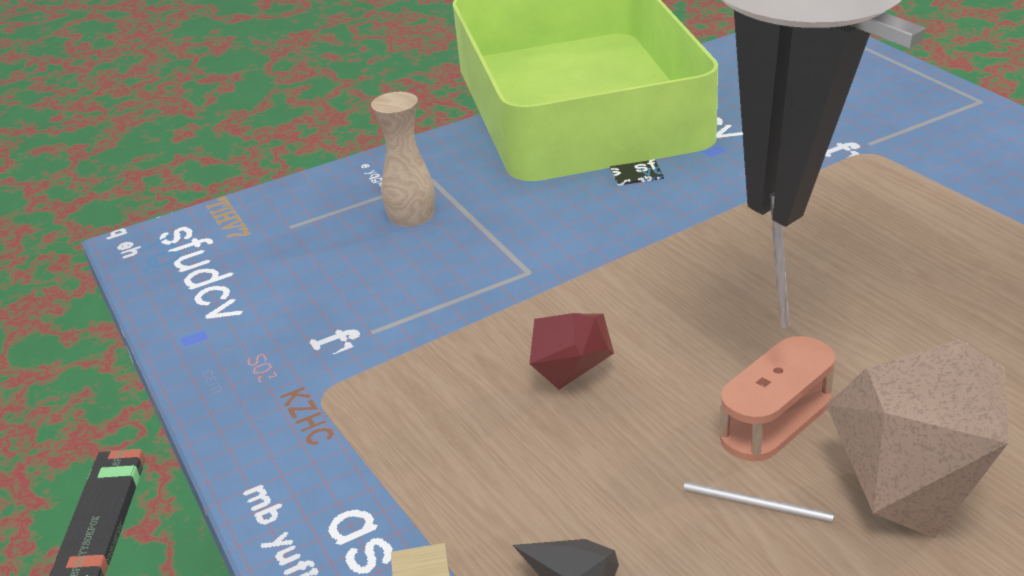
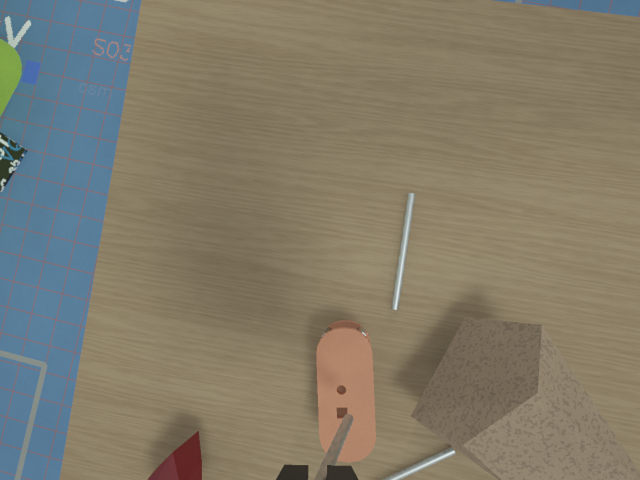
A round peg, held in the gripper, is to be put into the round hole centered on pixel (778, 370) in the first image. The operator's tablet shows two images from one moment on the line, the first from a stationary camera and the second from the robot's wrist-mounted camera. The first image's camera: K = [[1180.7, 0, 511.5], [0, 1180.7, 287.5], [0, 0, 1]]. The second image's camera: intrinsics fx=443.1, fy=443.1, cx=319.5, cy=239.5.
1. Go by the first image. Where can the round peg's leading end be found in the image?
[784, 325]

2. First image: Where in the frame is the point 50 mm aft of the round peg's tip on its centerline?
[777, 231]

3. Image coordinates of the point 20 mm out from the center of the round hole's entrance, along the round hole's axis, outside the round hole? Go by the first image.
[780, 338]

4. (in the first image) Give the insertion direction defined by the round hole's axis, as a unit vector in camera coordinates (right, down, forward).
[0.08, 0.81, 0.57]

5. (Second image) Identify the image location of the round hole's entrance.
[341, 390]

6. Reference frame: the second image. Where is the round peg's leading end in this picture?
[348, 418]

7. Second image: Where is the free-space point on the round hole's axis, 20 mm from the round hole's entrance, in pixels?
[340, 402]

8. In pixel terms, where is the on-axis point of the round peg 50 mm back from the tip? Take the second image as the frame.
[325, 470]

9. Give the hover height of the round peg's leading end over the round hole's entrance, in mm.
31.8 mm

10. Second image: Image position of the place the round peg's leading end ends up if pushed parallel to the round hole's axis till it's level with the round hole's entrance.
[349, 396]

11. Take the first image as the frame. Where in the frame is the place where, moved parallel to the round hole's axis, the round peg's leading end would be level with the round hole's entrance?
[781, 377]

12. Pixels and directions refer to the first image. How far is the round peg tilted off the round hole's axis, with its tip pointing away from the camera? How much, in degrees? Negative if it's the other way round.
-5

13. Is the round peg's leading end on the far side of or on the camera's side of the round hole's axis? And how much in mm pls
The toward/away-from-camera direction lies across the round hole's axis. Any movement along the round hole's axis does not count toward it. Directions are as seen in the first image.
Camera's side, 5.2 mm

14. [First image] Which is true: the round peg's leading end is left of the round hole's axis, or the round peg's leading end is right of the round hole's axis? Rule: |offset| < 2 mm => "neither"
neither

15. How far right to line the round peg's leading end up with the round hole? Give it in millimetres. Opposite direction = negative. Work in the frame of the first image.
-1.6

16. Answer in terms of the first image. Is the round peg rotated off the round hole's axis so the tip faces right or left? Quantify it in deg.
Right, 7°

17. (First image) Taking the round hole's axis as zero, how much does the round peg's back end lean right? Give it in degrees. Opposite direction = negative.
-7

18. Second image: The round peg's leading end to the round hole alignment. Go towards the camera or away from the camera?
Towards

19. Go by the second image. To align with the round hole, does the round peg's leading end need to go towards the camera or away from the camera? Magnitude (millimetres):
Towards, 3.0 mm

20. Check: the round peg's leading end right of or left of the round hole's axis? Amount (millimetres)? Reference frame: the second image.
Right, 4.5 mm

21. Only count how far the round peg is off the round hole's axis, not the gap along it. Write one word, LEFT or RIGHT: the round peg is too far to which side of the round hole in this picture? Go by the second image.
RIGHT
